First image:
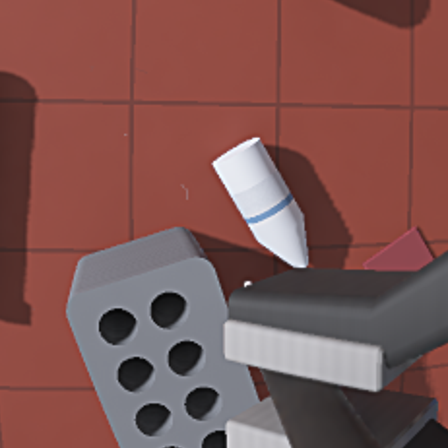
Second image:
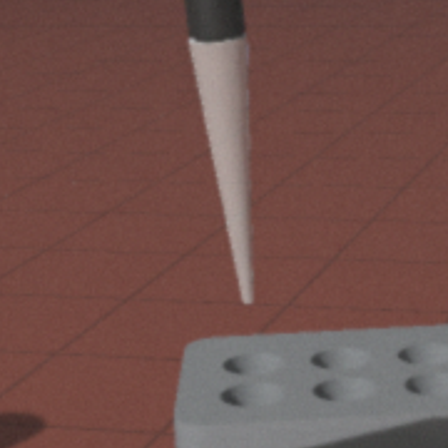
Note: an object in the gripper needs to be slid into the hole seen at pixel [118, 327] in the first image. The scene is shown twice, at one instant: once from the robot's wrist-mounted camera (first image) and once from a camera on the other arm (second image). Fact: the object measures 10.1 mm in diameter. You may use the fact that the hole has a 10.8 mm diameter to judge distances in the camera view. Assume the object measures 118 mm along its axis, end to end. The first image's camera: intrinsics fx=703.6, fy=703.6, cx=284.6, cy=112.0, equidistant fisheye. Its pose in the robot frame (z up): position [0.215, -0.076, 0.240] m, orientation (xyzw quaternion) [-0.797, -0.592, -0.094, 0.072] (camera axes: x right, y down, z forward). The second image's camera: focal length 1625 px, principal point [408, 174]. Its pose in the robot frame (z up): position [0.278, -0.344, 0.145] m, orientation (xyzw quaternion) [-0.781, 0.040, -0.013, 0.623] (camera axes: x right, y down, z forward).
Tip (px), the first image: [248, 284]
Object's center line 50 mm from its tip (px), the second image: [217, 34]

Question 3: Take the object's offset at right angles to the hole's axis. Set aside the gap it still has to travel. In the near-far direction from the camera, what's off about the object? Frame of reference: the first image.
It's too near the camera.
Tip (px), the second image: [248, 301]
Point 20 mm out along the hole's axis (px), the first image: [118, 350]
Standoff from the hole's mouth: 4 mm
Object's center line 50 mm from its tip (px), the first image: [273, 335]
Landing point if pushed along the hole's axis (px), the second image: [249, 323]
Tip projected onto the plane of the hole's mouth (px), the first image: [245, 281]
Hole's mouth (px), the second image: [253, 394]

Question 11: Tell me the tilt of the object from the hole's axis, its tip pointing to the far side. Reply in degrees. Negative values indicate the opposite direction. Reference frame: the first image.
+3
